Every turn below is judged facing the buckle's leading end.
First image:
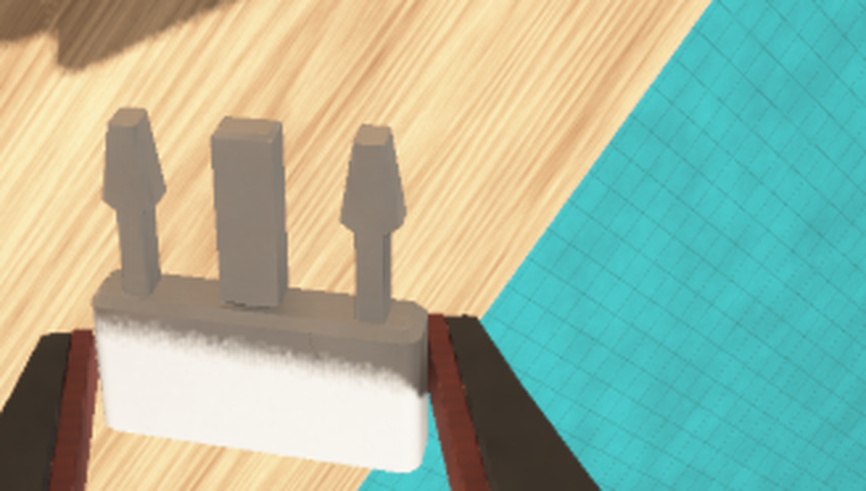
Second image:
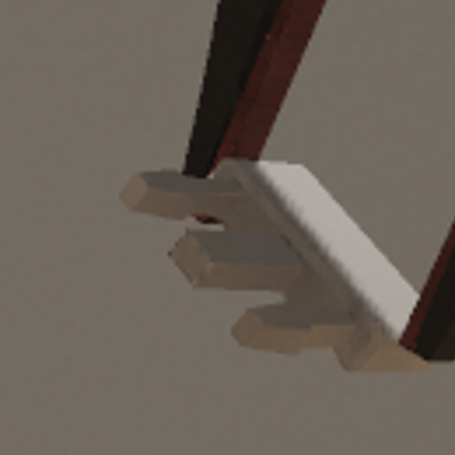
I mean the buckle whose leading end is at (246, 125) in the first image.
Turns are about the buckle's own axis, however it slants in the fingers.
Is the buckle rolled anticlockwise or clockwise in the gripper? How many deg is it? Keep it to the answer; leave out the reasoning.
17 degrees clockwise
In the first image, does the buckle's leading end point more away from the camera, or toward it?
Toward
